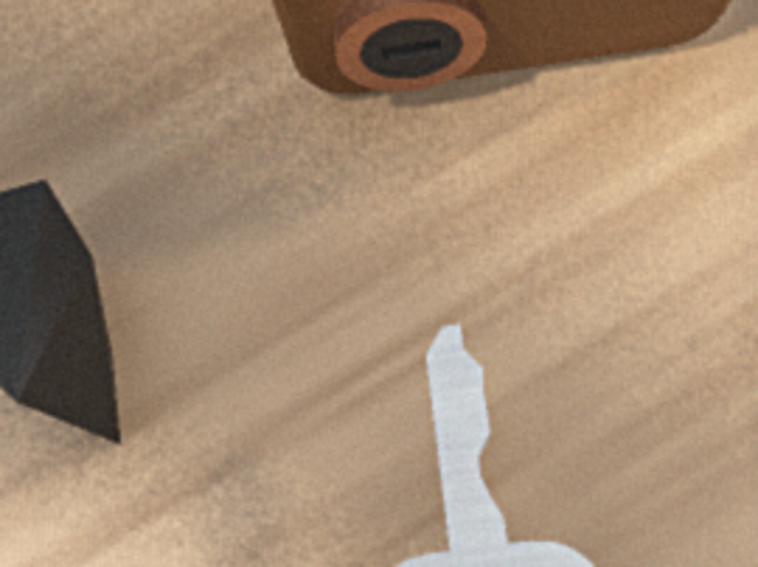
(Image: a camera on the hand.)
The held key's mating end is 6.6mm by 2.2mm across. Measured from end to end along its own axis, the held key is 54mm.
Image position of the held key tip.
(451, 328)

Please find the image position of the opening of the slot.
(411, 49)

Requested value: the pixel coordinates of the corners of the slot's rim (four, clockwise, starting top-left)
(380, 47), (440, 38), (441, 51), (383, 60)

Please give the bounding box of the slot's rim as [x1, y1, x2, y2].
[380, 38, 441, 60]

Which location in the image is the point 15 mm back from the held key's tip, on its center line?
(467, 453)

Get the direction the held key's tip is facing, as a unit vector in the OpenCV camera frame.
[-0.12, -0.99, 0.12]

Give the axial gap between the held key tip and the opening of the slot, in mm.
35.0

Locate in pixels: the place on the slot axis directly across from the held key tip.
(447, 327)

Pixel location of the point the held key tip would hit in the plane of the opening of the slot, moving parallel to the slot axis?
(416, 51)

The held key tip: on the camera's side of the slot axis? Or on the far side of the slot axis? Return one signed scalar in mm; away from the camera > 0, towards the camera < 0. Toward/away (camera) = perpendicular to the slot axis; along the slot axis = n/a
+0.5

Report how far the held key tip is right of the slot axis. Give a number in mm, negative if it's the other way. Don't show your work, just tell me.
+0.5

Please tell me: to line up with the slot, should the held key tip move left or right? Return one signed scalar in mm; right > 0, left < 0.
-0.5
